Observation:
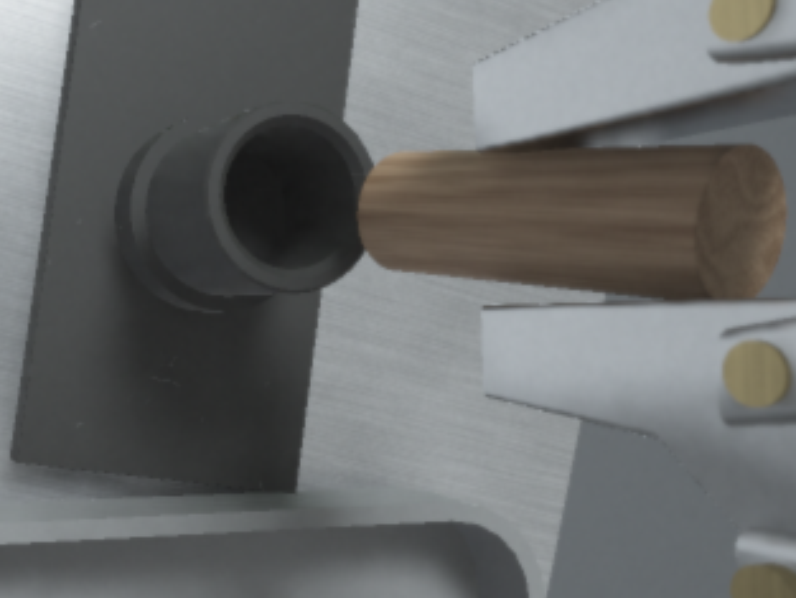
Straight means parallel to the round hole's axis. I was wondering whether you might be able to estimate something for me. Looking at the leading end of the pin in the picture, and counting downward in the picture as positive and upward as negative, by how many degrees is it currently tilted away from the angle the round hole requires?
-9°

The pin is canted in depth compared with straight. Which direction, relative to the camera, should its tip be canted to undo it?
Away from the camera

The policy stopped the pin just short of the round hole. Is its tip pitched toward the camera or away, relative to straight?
Its tip is pitched toward the camera.

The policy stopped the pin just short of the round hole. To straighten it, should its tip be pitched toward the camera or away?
Its tip should be pitched away from the camera.

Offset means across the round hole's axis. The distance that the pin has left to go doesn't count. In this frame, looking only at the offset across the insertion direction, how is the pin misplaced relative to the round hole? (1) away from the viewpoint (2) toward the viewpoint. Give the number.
1

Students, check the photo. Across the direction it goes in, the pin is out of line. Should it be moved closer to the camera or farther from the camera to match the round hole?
Closer

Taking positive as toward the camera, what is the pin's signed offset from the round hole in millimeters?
-11.1 mm

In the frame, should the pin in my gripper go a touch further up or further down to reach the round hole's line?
up
